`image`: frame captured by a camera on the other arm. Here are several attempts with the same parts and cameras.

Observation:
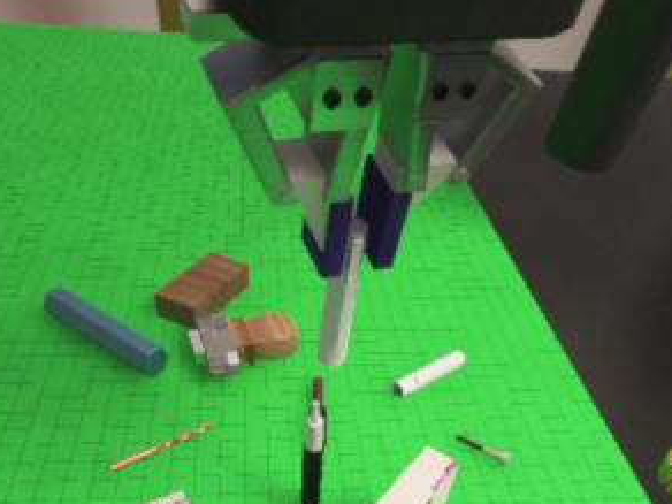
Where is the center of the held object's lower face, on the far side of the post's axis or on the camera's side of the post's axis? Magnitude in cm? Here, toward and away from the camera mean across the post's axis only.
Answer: 0.1 cm to the far side
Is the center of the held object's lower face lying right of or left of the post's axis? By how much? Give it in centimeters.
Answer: 0.5 cm right
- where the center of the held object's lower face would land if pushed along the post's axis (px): [326, 402]

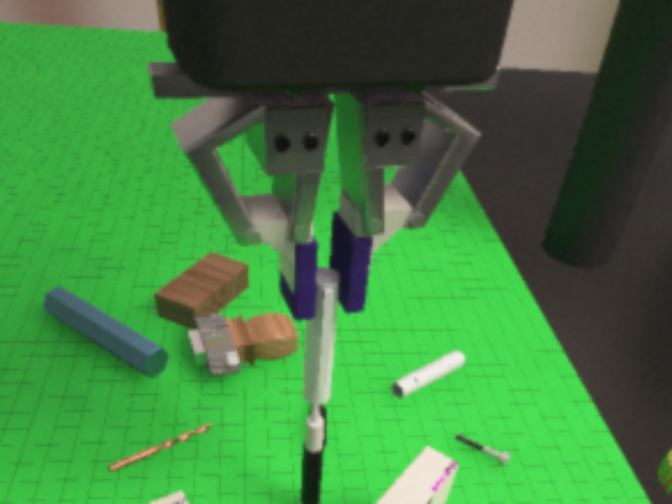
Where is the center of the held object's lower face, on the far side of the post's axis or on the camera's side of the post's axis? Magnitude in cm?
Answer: 0.0 cm
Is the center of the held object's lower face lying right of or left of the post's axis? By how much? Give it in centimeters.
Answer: 0.0 cm
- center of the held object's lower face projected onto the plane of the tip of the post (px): [315, 403]

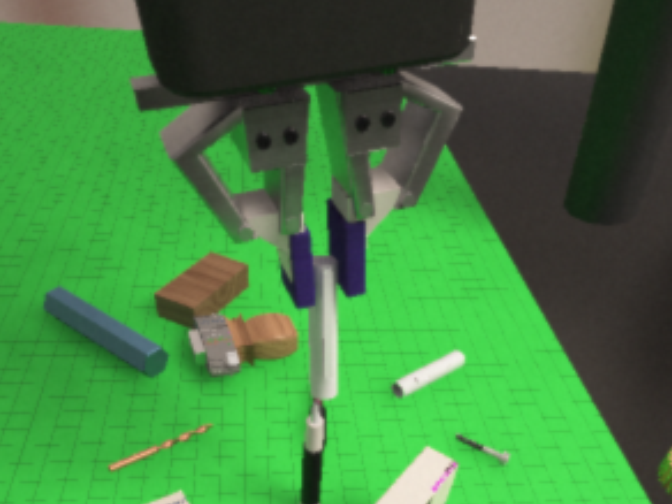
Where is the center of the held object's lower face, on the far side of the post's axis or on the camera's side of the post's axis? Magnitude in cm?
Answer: 0.1 cm to the far side
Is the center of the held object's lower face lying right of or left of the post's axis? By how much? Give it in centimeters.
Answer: 0.3 cm right
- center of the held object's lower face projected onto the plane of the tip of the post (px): [323, 402]

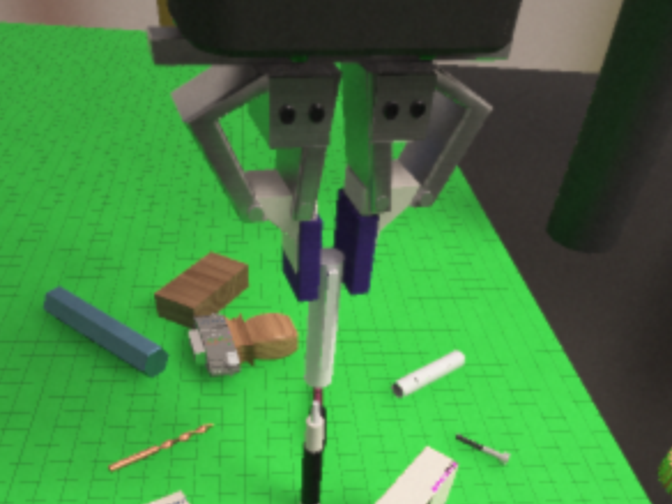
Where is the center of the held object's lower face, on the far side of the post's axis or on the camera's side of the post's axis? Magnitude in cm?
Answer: 0.2 cm to the far side
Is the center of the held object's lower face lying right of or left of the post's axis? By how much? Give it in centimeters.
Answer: 0.0 cm
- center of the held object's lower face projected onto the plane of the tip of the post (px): [316, 400]

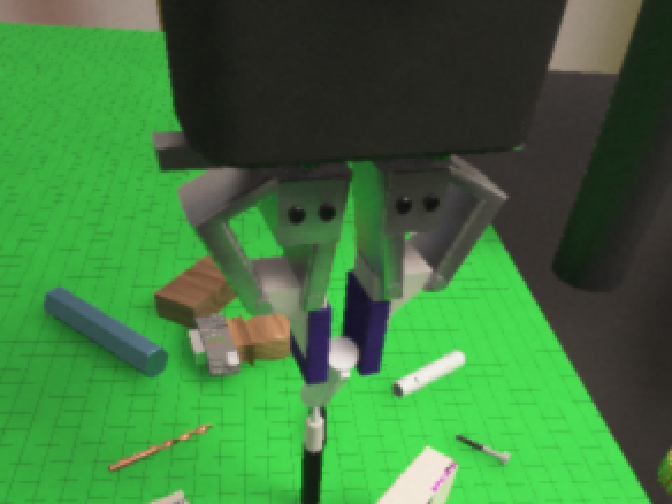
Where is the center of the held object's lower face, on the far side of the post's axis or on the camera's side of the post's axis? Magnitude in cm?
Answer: 0.0 cm
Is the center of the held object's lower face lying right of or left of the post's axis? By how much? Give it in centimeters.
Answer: 0.2 cm left
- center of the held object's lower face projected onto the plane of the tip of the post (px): [312, 403]
